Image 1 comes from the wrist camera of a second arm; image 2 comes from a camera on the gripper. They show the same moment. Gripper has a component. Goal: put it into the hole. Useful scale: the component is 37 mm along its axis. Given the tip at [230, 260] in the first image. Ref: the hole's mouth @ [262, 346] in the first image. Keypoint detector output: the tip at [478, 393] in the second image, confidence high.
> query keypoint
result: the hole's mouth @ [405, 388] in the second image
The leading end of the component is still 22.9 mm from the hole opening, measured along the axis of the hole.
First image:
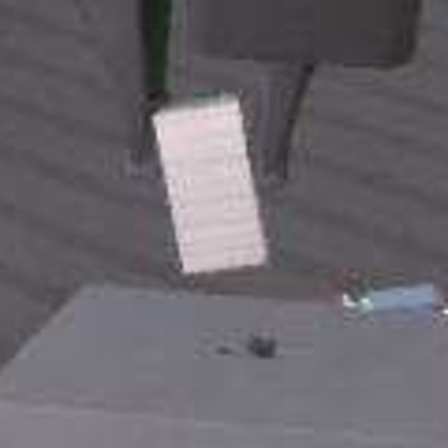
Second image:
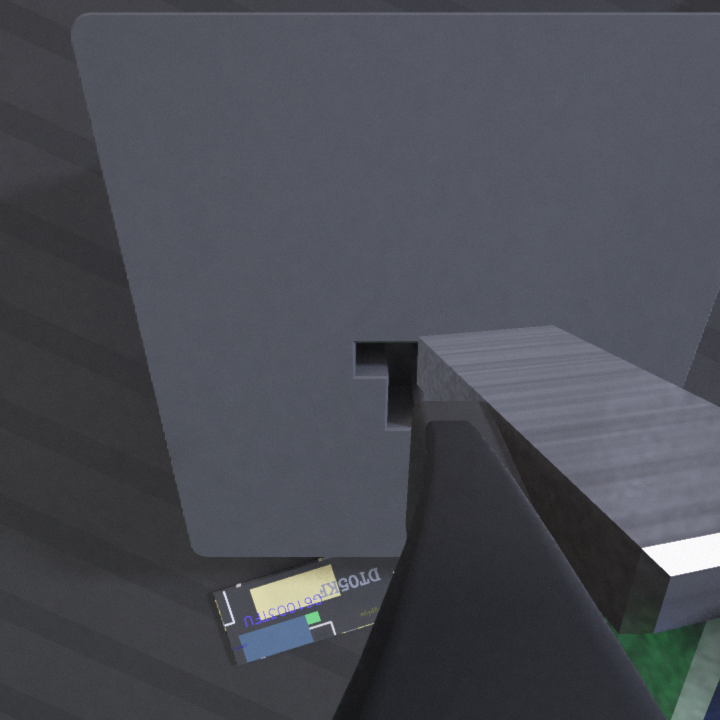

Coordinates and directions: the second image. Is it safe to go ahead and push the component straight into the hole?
No. Tilt the component's tail end 14° left and 2° farther from the camera, pivoting on its tip. Shift the component 10.7 mm left and 10.3 mm farther from the camera. Then push it straight in.
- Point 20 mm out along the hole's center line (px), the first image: [267, 263]
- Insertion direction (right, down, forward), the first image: [-0.05, 0.97, 0.24]
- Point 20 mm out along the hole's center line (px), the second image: [416, 456]
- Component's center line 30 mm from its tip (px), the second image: [655, 561]
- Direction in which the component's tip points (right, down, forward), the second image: [-0.22, -0.36, 0.91]
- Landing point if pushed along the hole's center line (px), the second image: [449, 325]
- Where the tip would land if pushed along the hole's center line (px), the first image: [225, 358]

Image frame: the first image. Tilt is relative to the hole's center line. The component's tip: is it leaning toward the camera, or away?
away

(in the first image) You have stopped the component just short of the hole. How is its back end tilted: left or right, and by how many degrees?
Left, 13°
